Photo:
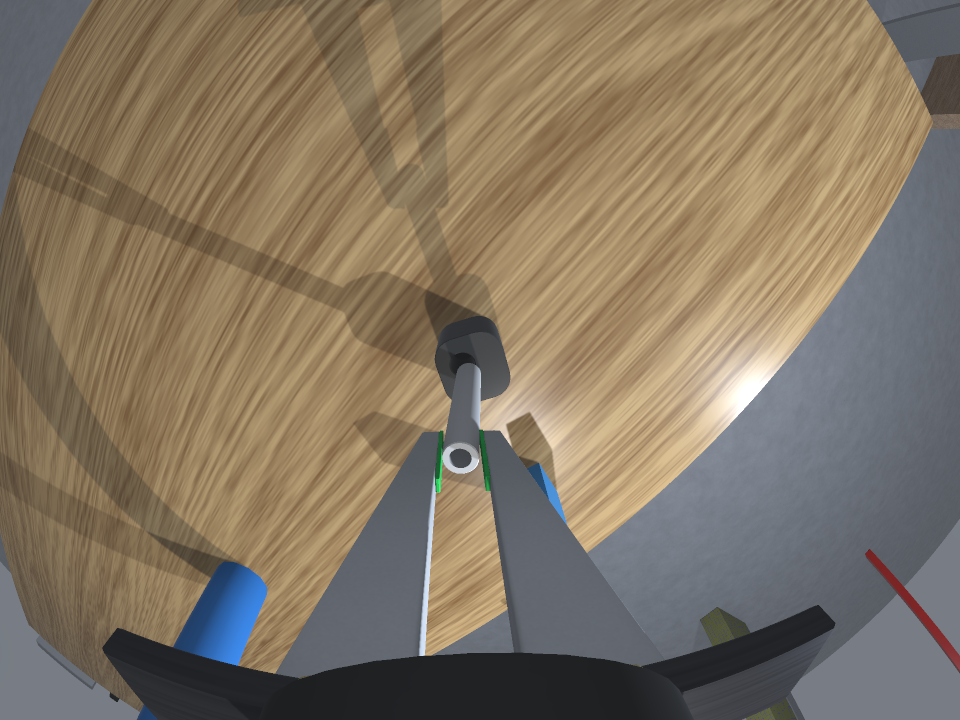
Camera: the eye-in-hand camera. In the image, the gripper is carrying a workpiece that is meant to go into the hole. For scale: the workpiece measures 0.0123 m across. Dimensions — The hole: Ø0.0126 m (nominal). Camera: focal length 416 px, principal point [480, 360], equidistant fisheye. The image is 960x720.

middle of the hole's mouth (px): [462, 364]
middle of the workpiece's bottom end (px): [468, 374]
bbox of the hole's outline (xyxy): [450, 352, 474, 376]
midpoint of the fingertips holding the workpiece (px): [461, 436]
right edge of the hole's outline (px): [474, 364]
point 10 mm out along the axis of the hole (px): [462, 371]
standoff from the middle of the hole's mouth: 2.6 mm
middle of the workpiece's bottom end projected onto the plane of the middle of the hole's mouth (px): [468, 372]

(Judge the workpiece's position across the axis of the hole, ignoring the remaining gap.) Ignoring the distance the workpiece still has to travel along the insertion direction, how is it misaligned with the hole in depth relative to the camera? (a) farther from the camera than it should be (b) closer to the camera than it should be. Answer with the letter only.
a

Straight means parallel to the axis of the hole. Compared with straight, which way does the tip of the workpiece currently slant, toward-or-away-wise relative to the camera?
Away from the camera

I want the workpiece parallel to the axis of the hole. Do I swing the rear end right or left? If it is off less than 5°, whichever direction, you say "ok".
ok

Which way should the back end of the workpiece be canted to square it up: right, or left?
It should be canted right.
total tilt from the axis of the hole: 3.0°
